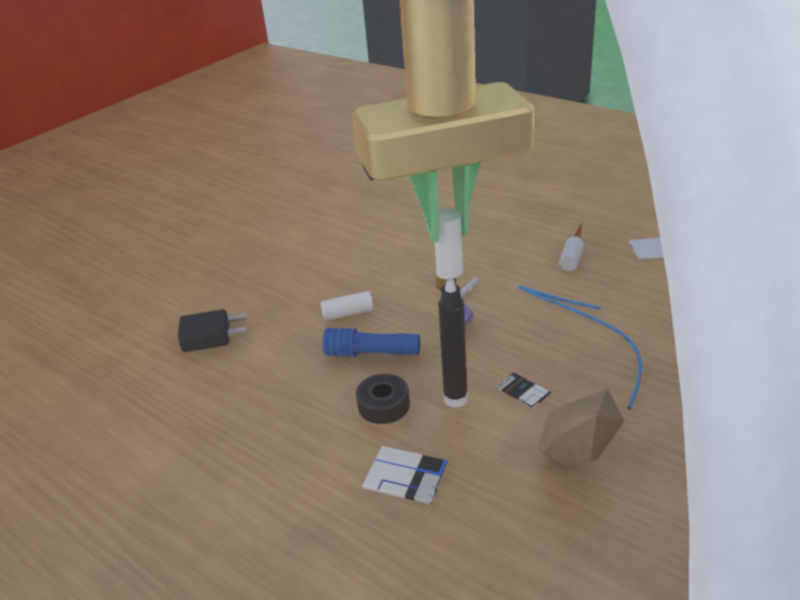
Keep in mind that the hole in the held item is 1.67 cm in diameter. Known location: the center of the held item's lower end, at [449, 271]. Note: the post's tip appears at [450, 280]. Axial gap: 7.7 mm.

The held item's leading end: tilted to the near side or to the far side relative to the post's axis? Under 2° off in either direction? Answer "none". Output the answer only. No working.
none

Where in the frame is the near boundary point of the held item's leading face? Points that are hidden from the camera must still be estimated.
[450, 278]

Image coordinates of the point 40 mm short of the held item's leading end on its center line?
[447, 224]

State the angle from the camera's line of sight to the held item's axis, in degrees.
56.2°

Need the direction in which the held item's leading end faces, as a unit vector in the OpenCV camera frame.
[0.08, 0.81, 0.58]

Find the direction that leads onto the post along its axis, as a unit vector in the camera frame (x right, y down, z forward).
[0.08, 0.81, 0.58]

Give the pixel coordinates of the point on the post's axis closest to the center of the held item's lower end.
[449, 271]

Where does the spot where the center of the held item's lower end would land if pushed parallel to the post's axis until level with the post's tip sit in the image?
[450, 280]
